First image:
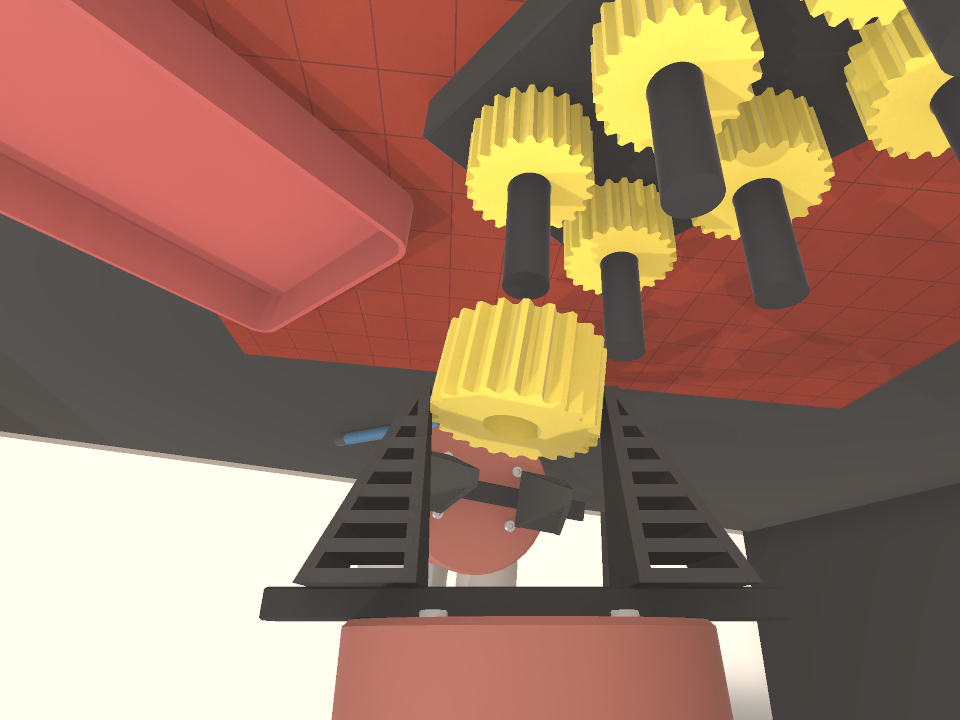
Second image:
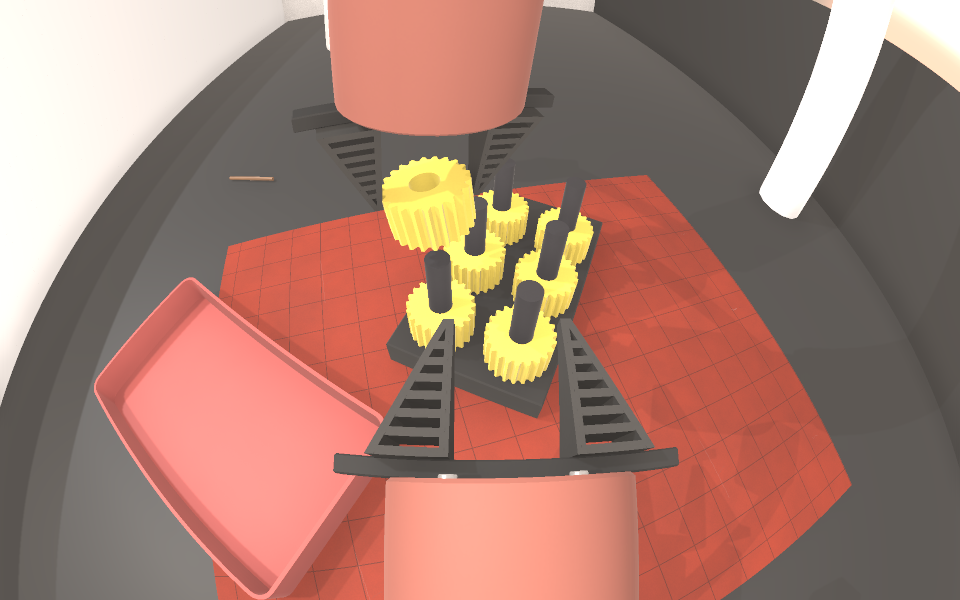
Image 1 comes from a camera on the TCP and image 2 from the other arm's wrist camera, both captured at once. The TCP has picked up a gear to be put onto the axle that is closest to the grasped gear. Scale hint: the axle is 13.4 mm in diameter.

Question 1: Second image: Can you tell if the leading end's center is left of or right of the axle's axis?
left
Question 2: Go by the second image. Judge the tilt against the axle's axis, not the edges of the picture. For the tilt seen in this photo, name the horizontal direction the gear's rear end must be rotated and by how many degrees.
Right, 7.0°
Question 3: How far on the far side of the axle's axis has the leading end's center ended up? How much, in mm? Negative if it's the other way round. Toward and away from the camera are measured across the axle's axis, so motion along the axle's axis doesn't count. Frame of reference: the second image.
4.3
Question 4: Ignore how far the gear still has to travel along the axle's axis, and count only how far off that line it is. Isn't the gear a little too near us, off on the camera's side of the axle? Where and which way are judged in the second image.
No
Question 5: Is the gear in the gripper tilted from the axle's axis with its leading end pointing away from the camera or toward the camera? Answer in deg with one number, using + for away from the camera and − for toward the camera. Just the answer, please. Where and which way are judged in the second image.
0.4
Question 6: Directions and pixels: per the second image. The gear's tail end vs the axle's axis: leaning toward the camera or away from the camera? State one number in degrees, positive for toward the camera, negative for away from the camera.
0.4
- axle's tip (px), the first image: (525, 286)
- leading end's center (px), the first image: (525, 346)
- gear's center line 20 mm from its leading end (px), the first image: (513, 417)
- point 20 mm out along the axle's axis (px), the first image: (523, 348)
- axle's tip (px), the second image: (437, 258)
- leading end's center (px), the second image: (433, 220)
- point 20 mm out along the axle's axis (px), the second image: (435, 229)
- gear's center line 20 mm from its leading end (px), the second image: (425, 186)
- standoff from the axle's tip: 21.8 mm
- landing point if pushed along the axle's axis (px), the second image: (435, 252)
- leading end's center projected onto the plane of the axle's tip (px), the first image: (528, 276)
